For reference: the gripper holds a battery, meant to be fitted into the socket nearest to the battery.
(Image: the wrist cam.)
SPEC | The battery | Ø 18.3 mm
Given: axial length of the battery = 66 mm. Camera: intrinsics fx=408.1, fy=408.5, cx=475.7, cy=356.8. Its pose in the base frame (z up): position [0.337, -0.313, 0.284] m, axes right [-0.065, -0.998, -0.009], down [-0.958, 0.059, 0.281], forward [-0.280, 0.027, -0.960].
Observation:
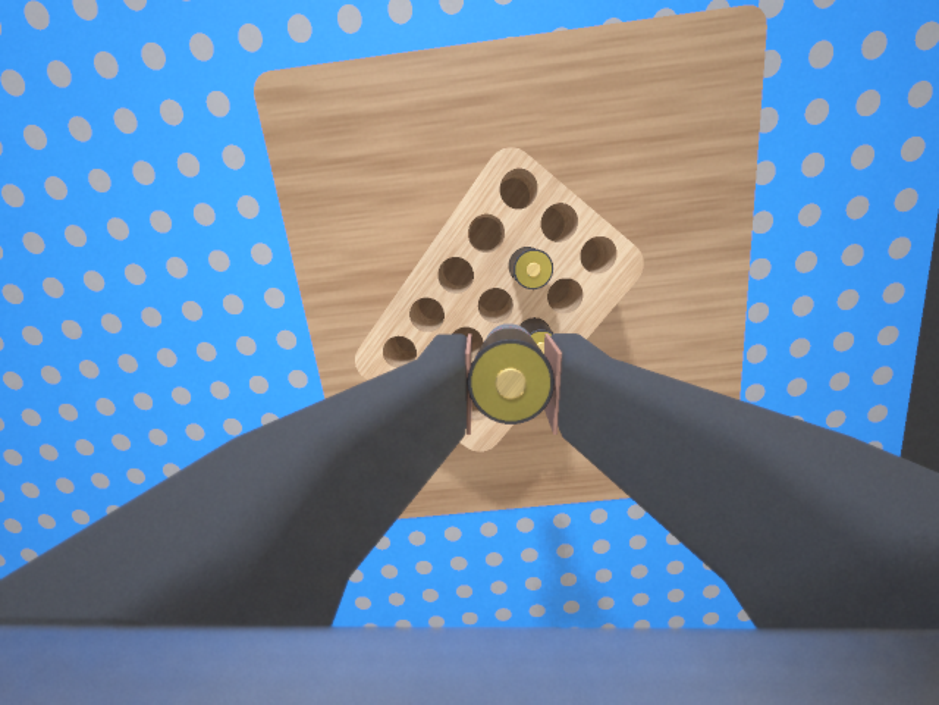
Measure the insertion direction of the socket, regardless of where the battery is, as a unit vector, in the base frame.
[0.00, 0.00, -1.00]
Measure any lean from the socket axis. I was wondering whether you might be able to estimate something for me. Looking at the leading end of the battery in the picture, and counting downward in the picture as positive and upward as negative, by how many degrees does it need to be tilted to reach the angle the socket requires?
-9°
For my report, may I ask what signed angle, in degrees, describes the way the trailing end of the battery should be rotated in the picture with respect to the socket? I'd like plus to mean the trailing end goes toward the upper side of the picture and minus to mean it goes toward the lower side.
-9°
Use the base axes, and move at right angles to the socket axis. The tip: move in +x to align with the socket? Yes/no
Yes
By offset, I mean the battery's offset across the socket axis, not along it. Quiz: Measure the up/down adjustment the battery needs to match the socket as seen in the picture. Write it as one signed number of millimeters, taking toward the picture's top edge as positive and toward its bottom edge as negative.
+3.9 mm
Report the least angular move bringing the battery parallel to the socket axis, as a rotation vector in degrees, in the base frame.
[3, -9, 0]
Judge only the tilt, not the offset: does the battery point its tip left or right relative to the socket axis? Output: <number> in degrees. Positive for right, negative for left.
+4
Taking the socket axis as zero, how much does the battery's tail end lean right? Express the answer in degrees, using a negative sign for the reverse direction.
-4
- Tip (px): [508, 348]
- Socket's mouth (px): [495, 305]
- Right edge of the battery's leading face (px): [533, 348]
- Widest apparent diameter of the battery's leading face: 50 px
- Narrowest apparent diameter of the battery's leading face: 49 px
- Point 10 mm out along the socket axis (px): [496, 308]
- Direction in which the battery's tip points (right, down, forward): [0.07, -0.13, 0.99]
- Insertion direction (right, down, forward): [0.01, -0.28, 0.96]
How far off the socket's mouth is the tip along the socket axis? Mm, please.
Hard to tell when looking along the axis: roughly 57 to 80 mm. A look from the side would settle it.
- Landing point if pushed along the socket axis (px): [499, 312]
